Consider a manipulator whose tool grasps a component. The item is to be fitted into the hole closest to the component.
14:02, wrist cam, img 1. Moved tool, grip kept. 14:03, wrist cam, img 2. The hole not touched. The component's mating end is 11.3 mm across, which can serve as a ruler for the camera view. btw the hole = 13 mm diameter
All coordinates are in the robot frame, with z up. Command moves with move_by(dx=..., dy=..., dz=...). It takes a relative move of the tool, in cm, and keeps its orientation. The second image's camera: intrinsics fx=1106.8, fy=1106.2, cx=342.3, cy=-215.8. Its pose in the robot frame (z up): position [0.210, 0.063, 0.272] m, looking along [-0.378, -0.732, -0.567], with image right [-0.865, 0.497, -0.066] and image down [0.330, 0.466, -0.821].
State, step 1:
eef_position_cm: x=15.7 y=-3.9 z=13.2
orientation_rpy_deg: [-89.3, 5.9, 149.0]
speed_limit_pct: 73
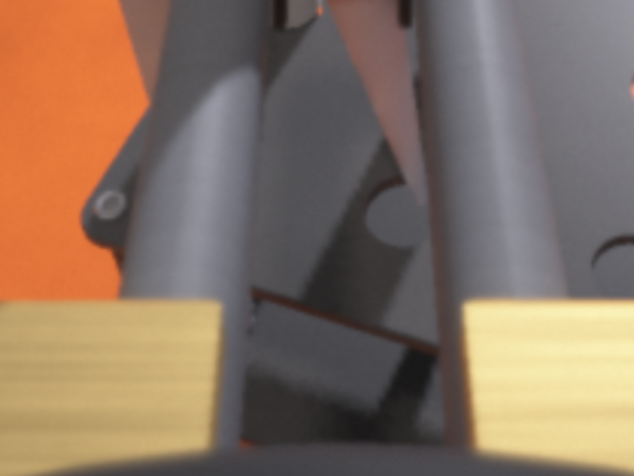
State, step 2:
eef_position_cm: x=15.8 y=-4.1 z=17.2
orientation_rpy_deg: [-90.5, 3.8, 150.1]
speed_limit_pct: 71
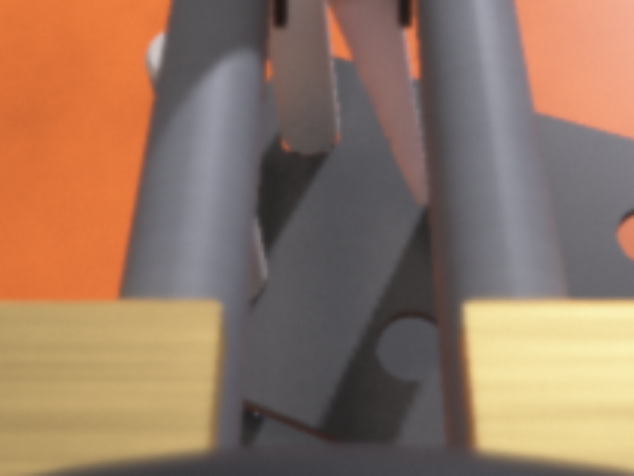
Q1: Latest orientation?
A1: [-90.5, 3.8, 150.1]

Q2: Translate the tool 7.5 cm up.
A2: move_by(dx=0.0, dy=0.0, dz=7.5)
